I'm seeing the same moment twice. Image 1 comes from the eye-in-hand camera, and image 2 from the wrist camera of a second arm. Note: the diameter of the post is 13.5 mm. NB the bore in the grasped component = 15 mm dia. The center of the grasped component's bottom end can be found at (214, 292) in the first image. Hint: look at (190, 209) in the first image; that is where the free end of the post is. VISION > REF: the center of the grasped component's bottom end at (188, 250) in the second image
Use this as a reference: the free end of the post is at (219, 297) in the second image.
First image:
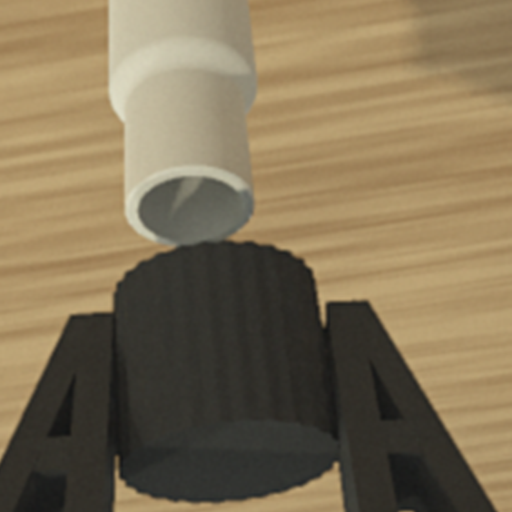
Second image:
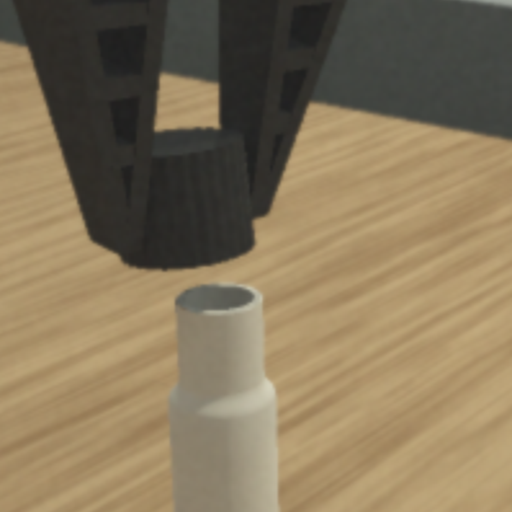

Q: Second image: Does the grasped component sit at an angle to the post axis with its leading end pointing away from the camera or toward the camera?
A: Toward
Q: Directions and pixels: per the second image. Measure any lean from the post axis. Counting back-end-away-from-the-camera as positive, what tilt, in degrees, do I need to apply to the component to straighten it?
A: -4 degrees
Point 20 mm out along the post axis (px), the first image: (200, 384)
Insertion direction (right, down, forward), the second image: [-0.06, 0.94, 0.34]
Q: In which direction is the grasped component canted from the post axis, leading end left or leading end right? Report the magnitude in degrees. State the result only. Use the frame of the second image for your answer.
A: 5 deg right
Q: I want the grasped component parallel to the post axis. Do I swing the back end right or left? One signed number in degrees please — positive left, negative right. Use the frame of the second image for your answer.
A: -5
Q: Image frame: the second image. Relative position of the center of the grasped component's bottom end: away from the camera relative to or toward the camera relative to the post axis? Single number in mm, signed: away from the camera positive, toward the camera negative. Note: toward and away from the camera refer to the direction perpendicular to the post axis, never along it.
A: 2
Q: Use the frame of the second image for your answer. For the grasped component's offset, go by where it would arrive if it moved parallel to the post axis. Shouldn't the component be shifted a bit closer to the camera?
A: Yes
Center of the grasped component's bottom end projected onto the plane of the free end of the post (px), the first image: (210, 234)
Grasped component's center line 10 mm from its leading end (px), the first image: (223, 385)
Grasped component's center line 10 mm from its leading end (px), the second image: (180, 189)
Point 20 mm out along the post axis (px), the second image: (214, 176)
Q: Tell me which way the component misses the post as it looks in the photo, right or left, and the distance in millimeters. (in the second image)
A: Left, 4 millimeters
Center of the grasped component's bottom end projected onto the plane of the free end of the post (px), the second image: (190, 293)
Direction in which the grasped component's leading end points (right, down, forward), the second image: [0.04, 0.95, 0.30]
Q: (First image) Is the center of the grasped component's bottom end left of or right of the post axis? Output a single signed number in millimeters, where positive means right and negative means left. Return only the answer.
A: 2
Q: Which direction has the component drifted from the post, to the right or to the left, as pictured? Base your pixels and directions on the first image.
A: It has drifted to the right.
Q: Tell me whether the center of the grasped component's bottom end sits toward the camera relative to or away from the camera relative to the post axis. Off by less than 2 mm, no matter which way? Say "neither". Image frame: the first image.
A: Away
